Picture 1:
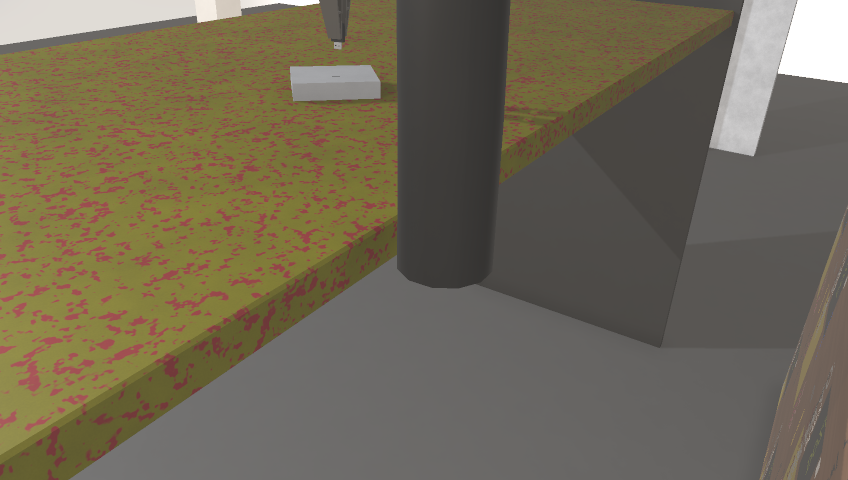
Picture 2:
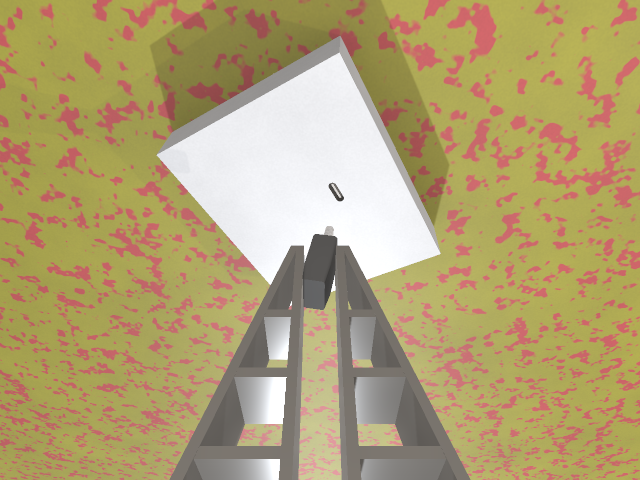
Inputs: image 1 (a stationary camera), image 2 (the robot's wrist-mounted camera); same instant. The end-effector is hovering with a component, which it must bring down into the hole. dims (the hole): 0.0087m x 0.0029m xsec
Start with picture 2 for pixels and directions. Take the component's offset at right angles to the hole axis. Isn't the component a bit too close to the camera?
Yes

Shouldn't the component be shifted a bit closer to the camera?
No

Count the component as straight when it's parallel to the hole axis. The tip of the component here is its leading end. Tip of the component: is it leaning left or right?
Right.

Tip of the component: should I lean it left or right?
Left.

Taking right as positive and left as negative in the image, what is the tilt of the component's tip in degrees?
8°

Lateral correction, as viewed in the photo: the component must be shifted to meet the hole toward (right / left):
Right

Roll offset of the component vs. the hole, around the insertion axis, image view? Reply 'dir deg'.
cw 29
